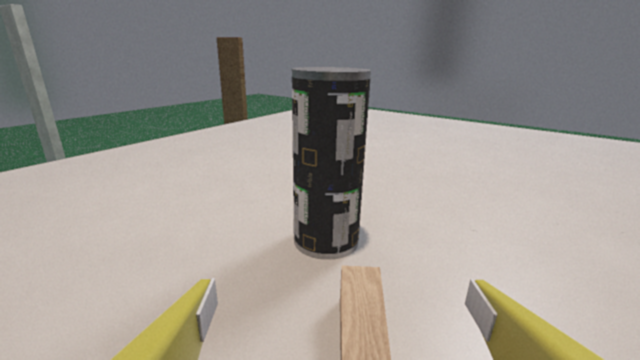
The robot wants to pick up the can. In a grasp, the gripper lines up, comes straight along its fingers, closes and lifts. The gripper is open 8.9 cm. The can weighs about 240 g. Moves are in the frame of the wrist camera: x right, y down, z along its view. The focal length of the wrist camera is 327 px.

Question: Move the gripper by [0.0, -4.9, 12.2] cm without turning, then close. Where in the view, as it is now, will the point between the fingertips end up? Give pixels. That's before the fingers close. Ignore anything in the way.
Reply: [331, 166]

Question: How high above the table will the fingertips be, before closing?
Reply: 6.7 cm

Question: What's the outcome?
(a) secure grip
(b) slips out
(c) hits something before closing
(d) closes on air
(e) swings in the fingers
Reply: a
